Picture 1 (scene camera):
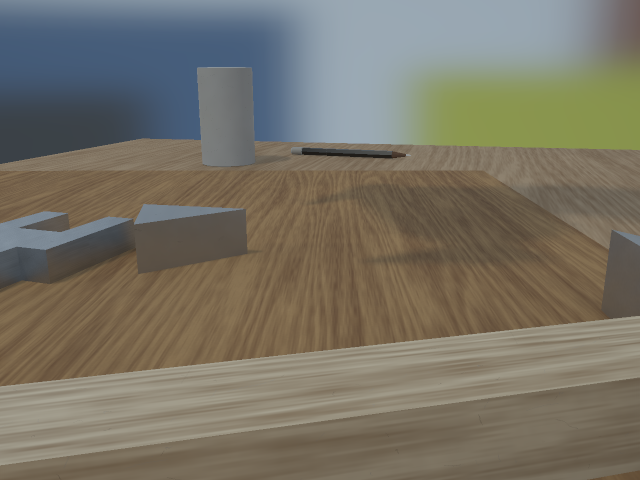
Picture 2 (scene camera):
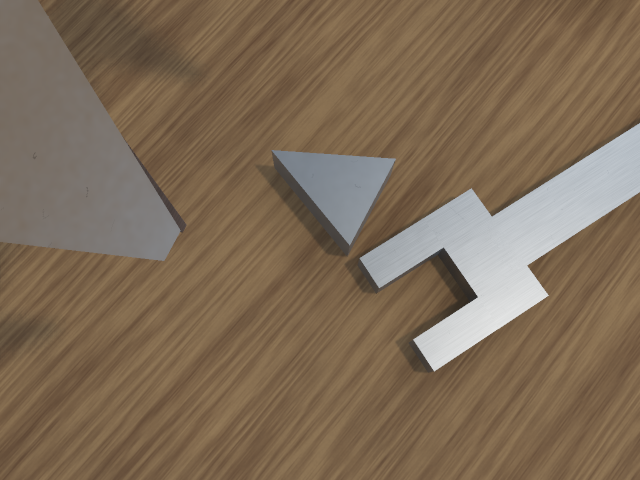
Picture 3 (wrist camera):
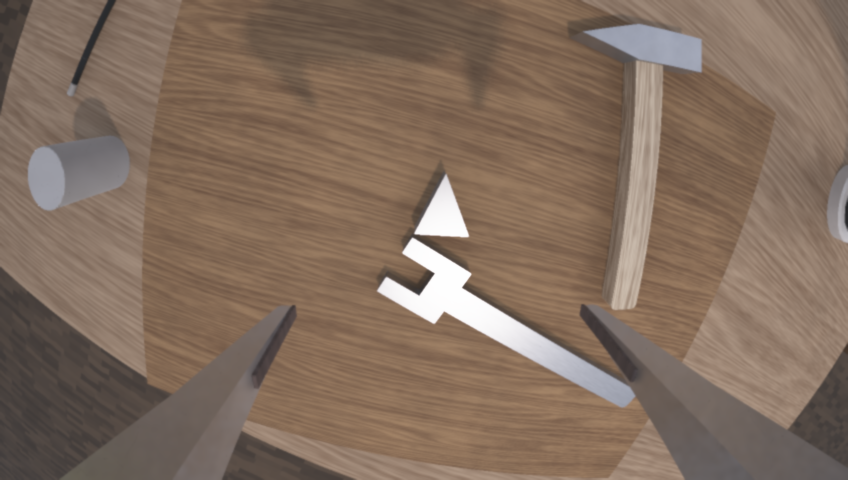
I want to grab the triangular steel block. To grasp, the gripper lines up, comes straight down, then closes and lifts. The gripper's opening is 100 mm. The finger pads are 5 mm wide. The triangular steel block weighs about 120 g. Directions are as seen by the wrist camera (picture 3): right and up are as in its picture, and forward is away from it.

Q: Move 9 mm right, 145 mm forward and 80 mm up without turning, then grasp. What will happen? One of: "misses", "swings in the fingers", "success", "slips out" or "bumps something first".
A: misses

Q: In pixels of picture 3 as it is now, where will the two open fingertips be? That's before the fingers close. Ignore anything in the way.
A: (373, 160) and (516, 162)

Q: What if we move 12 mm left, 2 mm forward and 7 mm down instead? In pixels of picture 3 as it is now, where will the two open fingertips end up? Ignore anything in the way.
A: (267, 328) and (546, 330)

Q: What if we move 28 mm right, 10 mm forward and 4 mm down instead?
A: (379, 317) and (633, 311)

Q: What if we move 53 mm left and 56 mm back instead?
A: (67, 329) and (440, 359)

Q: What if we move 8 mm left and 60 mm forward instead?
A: (317, 289) and (520, 290)

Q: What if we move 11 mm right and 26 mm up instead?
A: (325, 236) and (608, 237)

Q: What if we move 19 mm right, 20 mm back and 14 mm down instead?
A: (338, 369) and (649, 357)

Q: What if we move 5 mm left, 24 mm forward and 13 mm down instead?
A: (304, 331) and (547, 331)
